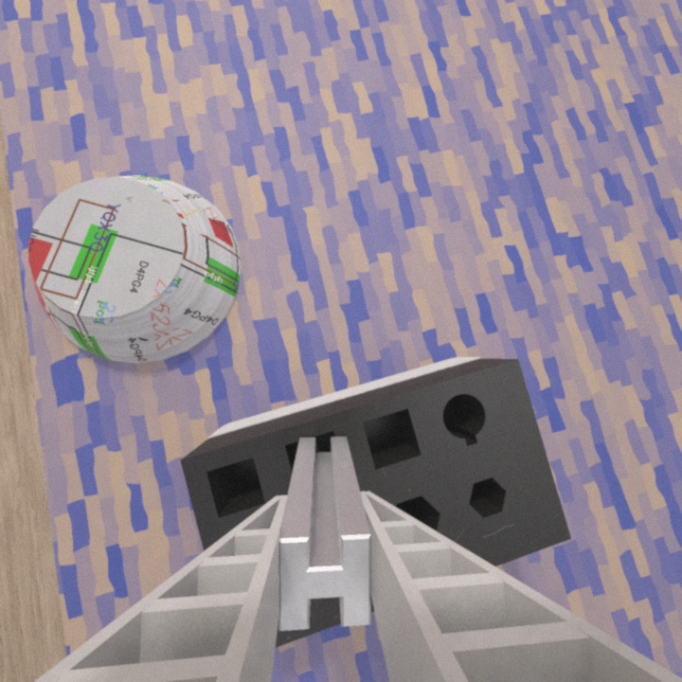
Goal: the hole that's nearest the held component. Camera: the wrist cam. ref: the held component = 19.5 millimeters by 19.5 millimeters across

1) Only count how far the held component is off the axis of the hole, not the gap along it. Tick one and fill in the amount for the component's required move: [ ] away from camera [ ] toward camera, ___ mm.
Away from camera, 1.3 mm

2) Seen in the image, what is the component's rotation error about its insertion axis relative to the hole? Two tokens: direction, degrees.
clockwise 15

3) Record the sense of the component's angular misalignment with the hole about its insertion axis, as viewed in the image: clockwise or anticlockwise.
clockwise

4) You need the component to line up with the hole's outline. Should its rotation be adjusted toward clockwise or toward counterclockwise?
It should be adjusted toward counterclockwise.

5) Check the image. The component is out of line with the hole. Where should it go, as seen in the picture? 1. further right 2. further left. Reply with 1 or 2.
2

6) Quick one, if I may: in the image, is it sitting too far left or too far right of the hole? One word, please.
right

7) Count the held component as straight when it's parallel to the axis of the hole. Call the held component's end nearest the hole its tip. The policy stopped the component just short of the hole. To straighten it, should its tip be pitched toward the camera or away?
Its tip should be pitched away from the camera.

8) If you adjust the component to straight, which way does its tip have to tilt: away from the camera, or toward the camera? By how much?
Away from the camera, 4 degrees

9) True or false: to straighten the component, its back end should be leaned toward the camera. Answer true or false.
true
